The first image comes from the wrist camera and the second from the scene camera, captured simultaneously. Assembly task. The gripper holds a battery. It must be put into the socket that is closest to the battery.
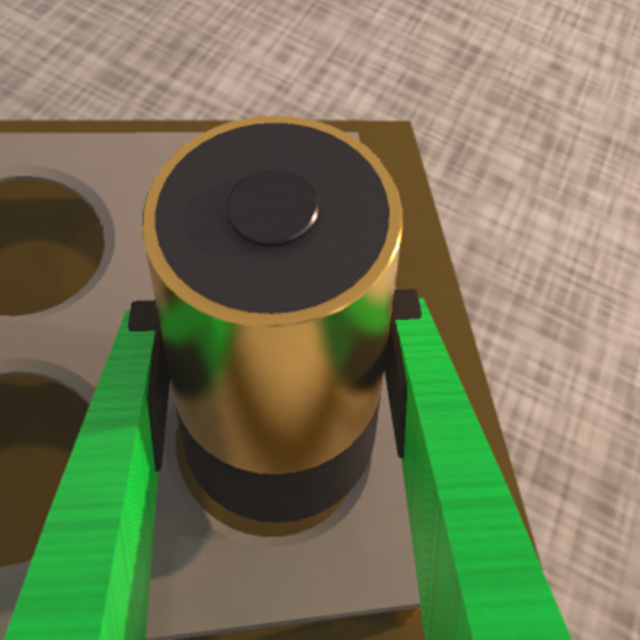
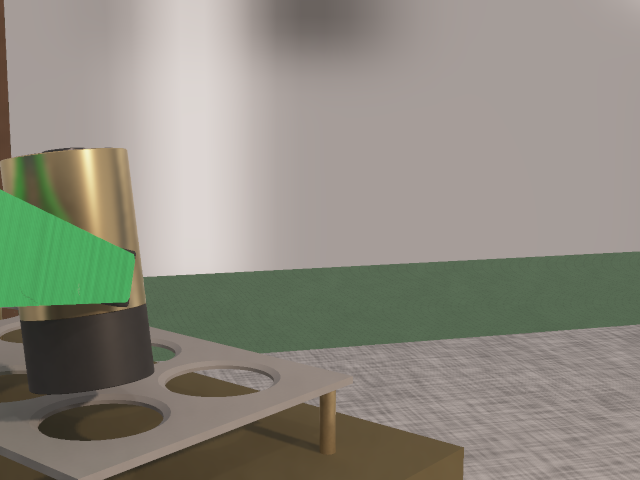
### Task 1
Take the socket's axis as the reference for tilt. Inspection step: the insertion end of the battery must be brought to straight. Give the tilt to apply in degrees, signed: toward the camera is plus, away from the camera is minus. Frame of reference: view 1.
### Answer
3°

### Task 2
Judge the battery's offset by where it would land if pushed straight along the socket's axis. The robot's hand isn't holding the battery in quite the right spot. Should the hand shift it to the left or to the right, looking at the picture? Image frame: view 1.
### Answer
It should shift it to the left.

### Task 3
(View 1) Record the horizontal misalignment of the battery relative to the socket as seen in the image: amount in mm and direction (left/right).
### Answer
0.8 mm right

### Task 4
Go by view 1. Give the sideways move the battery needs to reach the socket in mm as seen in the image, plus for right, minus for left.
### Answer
-0.8 mm

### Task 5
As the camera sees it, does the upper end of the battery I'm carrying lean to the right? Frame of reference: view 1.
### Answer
No

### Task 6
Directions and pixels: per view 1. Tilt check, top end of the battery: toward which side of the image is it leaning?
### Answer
Left

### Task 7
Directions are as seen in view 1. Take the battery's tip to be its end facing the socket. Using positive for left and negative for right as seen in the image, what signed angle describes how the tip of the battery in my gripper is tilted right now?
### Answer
-9°

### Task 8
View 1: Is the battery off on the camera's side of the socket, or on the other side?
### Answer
the camera's side
